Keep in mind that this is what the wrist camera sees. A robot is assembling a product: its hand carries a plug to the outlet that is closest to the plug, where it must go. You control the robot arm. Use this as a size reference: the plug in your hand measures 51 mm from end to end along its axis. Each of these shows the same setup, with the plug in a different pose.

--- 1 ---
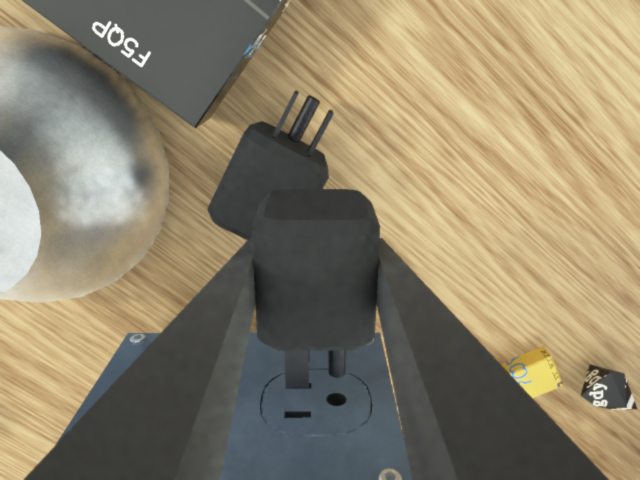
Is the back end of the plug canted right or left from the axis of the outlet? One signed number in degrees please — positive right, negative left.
0
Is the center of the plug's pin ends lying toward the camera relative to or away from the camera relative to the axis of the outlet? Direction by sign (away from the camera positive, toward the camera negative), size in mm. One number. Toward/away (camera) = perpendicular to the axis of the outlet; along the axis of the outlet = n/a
0.0
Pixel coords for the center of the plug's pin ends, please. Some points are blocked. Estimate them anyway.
(316, 373)
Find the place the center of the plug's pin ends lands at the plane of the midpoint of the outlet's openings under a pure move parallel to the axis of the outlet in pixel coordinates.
(316, 399)

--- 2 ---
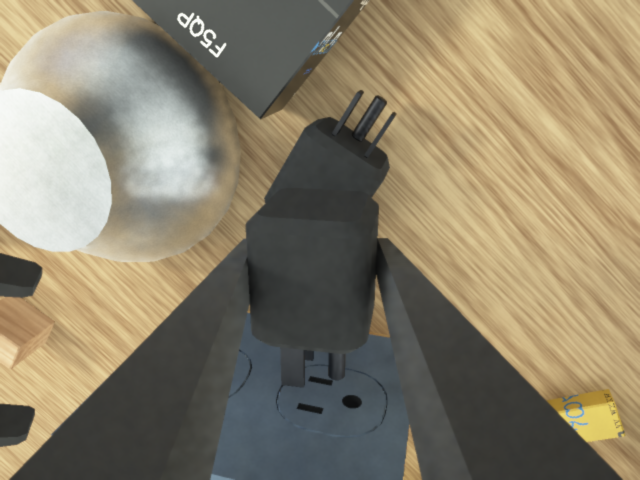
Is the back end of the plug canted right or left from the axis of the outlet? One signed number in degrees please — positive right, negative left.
-3
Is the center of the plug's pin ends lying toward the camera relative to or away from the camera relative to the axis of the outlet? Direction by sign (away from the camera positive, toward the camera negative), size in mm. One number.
-2.1
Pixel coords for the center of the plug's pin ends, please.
(316, 373)
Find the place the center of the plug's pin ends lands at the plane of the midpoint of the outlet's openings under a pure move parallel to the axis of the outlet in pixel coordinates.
(314, 401)

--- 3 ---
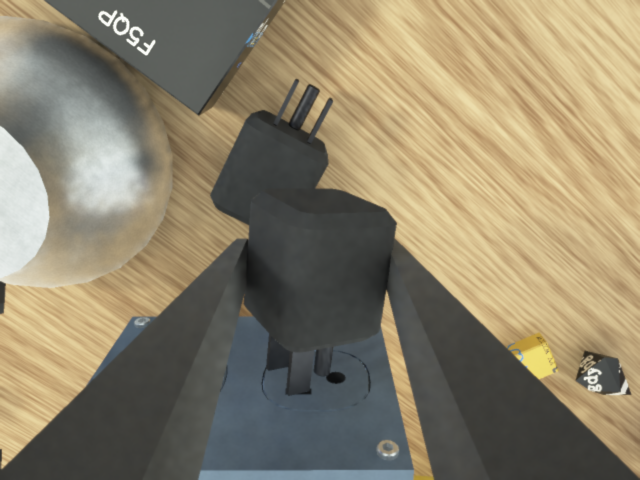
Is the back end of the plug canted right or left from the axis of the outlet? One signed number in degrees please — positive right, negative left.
6
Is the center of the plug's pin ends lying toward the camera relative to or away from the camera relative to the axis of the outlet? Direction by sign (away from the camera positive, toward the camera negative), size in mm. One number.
-8.3
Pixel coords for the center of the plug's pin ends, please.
(303, 376)
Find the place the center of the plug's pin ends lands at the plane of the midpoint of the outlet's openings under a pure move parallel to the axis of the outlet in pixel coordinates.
(303, 396)

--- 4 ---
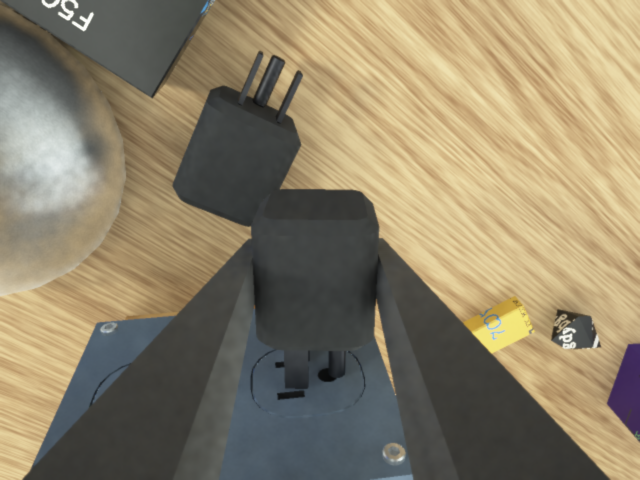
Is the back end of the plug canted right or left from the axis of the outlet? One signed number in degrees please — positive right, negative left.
2
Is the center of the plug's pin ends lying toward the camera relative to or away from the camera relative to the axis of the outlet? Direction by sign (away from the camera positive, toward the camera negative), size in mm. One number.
0.3
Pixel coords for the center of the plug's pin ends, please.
(316, 373)
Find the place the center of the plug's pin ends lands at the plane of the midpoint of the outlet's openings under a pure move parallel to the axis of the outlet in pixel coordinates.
(316, 375)

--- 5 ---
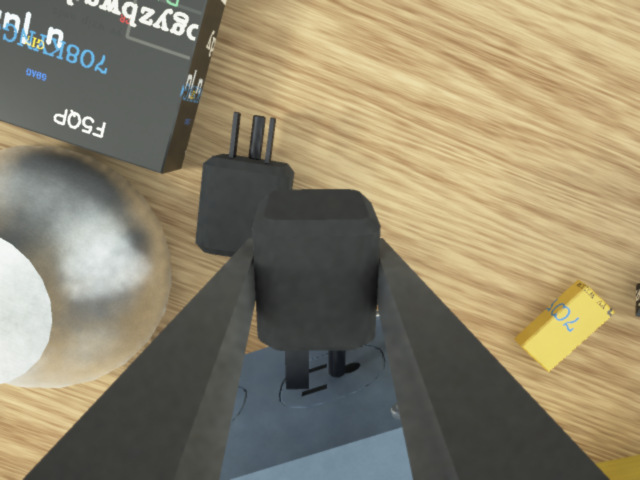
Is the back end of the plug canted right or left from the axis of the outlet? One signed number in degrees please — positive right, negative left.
18
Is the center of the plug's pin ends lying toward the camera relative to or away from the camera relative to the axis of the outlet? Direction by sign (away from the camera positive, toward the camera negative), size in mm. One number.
-2.1
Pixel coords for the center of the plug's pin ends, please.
(316, 373)
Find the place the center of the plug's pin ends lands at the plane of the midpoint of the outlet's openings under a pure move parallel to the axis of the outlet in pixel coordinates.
(319, 382)

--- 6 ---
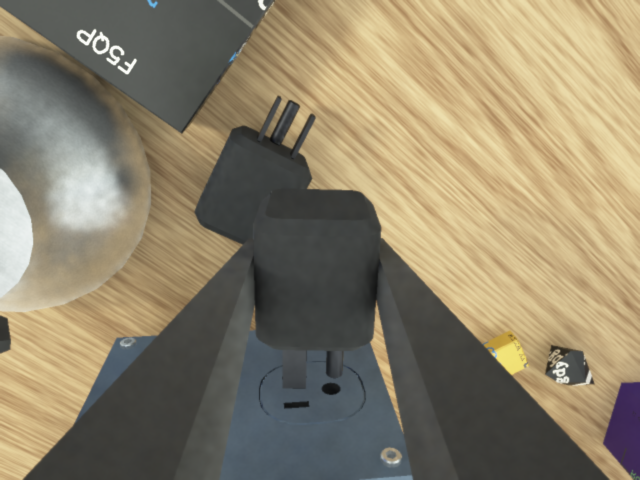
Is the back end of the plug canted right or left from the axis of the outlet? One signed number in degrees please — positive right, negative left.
1
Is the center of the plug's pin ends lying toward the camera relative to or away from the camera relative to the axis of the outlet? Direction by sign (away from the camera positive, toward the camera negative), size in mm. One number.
-7.3
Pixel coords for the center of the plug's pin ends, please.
(313, 374)
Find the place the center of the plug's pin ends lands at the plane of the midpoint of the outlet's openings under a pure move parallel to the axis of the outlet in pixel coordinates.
(313, 405)

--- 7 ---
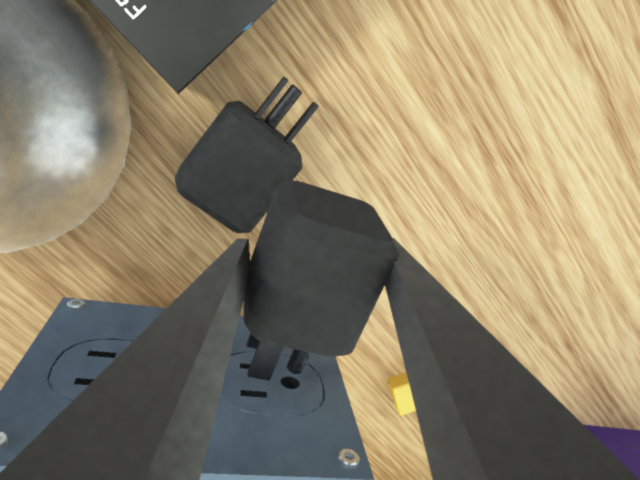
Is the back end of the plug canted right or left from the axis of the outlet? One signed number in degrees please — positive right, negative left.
9
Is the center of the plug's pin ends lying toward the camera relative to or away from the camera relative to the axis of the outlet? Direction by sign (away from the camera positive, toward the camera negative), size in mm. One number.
-2.0
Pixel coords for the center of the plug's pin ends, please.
(274, 365)
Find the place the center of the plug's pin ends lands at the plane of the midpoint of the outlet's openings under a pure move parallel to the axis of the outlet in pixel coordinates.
(270, 385)

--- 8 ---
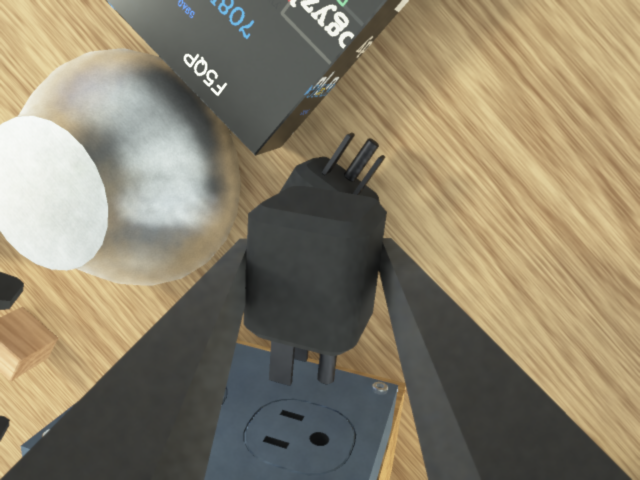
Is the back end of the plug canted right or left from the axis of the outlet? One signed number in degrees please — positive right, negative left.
0
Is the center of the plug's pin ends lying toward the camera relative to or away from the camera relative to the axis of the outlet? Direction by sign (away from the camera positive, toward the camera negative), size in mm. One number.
0.0
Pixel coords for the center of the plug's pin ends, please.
(305, 374)
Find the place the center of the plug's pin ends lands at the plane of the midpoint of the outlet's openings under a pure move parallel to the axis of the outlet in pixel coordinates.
(300, 433)
